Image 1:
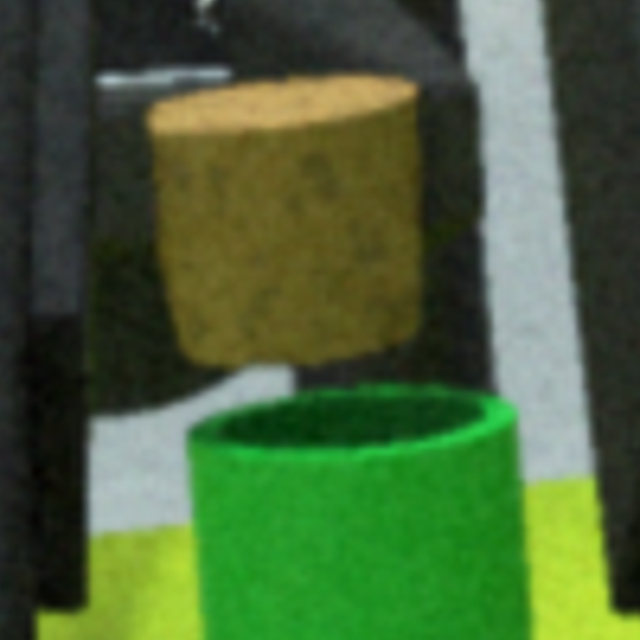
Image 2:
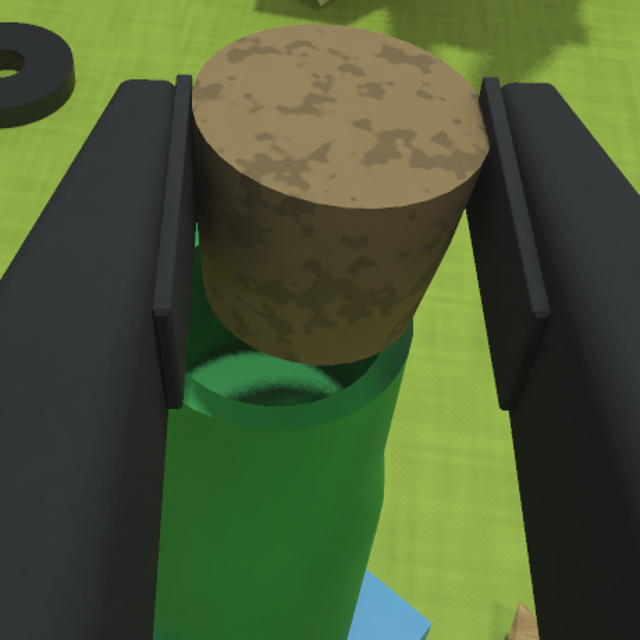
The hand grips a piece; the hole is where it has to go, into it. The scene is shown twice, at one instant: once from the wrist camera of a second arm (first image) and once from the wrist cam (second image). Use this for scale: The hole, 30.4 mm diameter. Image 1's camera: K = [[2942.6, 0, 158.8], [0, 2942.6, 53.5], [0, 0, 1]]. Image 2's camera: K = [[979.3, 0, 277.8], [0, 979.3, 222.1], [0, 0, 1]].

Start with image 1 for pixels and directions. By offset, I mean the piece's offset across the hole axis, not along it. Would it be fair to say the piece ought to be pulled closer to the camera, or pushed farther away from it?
pulled

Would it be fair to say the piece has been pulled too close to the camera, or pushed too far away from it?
pushed

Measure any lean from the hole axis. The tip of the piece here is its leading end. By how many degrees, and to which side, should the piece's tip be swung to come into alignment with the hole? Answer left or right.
2 degrees, left

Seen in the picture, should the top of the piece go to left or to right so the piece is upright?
right

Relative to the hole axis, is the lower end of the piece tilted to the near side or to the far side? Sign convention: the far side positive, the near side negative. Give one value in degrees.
3

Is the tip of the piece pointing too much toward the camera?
No

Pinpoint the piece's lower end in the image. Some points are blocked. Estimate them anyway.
[300, 336]

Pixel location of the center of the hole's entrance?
[350, 421]

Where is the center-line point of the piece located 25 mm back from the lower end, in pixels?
[275, 116]

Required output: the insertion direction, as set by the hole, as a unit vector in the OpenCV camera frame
[0.08, 0.99, 0.07]

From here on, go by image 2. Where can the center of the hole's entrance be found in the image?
[273, 308]

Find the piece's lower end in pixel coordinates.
[311, 279]

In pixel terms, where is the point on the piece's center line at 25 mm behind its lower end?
[340, 117]

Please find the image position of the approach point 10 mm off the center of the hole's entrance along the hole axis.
[277, 258]

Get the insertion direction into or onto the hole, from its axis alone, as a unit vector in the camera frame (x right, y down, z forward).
[-0.05, 0.69, 0.72]

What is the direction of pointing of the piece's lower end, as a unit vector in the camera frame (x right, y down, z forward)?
[-0.10, 0.72, 0.68]

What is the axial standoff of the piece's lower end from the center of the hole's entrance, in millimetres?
9.6 mm

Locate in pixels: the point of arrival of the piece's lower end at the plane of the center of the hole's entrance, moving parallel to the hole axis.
[305, 328]

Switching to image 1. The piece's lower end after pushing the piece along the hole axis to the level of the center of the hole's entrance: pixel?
[307, 421]
